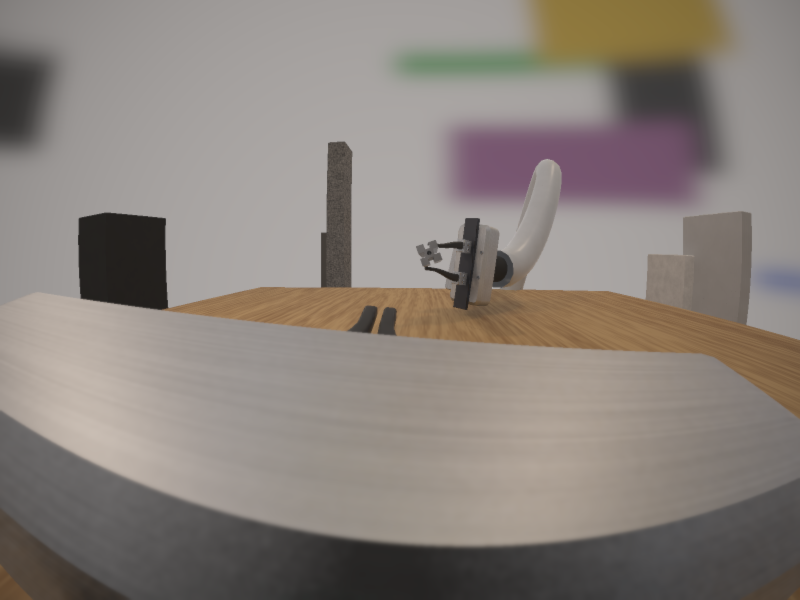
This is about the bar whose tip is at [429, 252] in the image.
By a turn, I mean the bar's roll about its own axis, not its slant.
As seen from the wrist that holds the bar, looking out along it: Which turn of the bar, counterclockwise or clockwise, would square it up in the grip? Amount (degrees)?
Counterclockwise, 27°

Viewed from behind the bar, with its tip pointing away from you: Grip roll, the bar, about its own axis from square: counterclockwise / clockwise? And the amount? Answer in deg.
Clockwise, 27°
